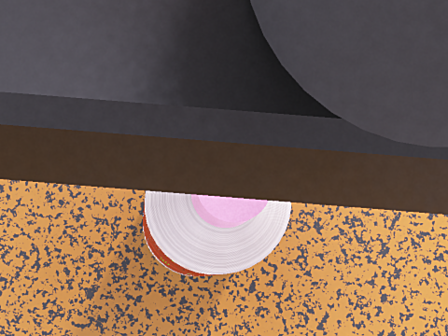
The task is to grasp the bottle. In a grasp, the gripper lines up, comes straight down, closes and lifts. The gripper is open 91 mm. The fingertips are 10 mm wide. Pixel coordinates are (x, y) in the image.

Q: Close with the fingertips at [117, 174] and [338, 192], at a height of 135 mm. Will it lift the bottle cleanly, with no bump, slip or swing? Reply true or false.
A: true
